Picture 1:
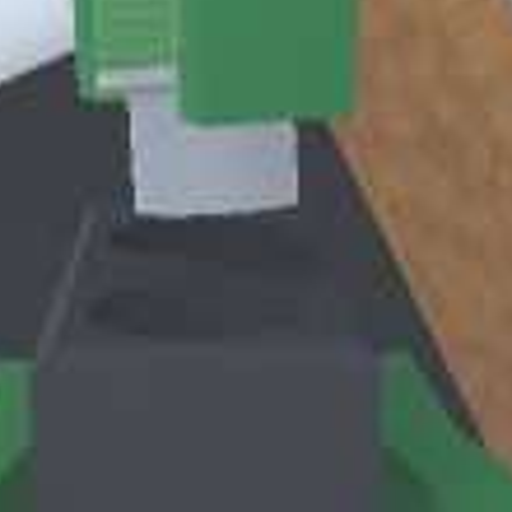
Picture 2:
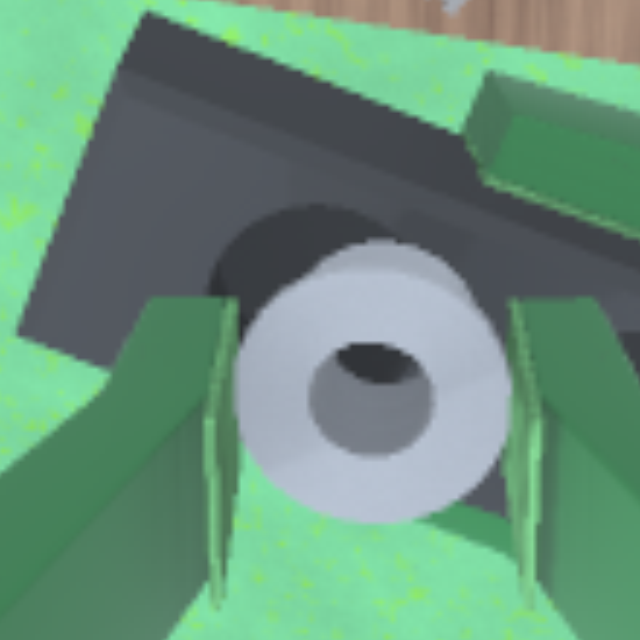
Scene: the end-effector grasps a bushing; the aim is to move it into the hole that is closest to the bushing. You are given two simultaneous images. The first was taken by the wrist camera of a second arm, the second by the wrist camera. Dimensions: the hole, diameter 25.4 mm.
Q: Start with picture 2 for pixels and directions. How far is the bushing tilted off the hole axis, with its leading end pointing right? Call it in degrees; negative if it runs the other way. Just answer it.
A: 5

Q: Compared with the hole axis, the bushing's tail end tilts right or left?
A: Left

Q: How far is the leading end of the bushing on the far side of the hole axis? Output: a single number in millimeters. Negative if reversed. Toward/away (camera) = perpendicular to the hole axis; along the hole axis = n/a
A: 0.4

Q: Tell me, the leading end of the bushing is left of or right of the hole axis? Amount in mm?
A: Right, 7.6 mm

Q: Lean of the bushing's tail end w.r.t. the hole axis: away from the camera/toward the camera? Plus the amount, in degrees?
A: Away, 1°
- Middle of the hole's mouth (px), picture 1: (198, 235)
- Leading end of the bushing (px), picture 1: (217, 205)
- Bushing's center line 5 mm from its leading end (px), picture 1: (215, 167)
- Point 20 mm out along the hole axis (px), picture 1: (195, 88)
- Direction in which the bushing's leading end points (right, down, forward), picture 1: [0.07, 0.99, 0.08]
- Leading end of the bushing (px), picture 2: (384, 331)
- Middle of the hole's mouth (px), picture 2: (316, 310)
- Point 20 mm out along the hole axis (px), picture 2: (313, 381)
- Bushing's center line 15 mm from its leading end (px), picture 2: (373, 387)
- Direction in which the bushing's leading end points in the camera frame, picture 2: [0.09, -0.25, 0.97]
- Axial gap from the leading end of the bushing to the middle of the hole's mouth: 5.3 mm
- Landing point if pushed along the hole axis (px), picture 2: (383, 313)
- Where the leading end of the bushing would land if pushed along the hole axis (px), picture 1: (218, 245)
